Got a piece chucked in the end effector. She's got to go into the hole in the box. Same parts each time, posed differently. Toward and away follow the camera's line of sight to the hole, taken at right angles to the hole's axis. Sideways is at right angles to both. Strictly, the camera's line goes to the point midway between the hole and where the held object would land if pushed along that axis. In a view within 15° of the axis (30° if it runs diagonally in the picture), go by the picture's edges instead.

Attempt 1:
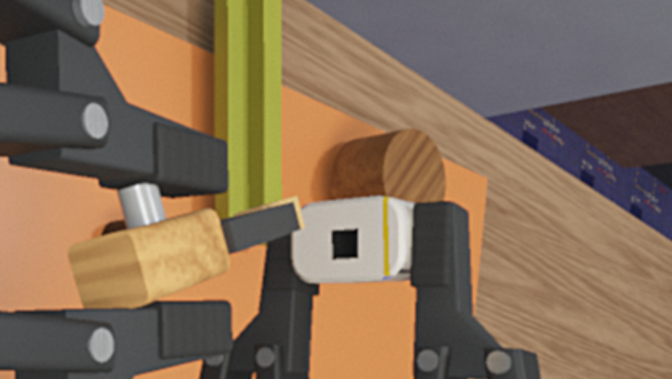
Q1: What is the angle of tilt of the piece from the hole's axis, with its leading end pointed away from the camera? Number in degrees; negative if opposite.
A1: 3
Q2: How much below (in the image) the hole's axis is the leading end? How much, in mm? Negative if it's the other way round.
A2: -4.7
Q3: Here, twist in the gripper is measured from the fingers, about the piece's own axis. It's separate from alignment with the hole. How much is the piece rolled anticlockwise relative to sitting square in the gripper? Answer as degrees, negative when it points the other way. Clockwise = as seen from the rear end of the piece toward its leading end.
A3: 8
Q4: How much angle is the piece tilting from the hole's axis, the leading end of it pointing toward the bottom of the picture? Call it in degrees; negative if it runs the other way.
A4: -13
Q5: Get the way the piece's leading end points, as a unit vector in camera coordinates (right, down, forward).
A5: [0.49, -0.26, 0.83]

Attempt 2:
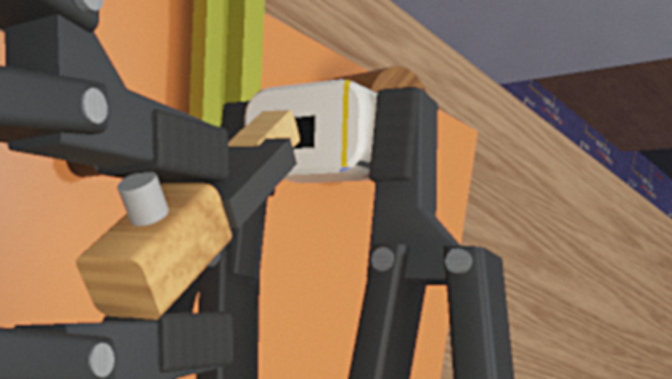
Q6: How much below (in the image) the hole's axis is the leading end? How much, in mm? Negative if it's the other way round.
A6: -0.7
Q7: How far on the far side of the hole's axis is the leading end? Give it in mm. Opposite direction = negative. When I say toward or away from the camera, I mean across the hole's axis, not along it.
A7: -1.8
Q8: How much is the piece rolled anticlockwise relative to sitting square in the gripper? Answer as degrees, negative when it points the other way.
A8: -6
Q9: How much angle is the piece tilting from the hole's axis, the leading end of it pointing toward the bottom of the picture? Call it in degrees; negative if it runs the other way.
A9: -33
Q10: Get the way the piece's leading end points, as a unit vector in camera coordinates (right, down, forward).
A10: [0.46, -0.59, 0.66]

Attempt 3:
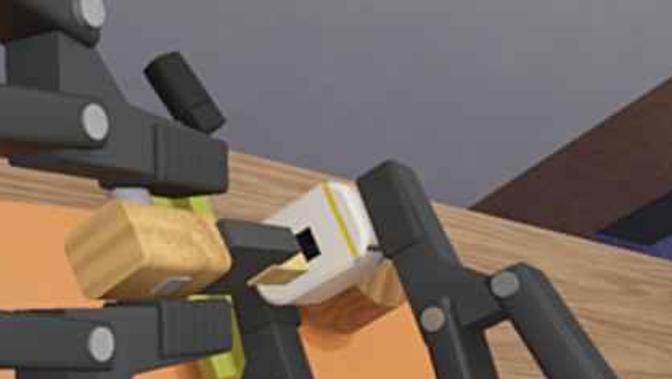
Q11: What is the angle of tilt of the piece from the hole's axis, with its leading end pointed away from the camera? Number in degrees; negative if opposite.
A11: 0
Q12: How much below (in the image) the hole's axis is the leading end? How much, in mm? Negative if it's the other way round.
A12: 3.5
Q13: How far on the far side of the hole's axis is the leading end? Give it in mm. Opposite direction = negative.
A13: -1.9
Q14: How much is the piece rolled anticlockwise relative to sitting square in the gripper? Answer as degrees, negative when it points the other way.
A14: 27
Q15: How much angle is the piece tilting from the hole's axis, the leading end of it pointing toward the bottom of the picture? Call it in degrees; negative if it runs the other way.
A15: 0
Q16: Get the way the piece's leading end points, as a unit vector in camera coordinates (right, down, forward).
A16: [0.52, -0.02, 0.86]
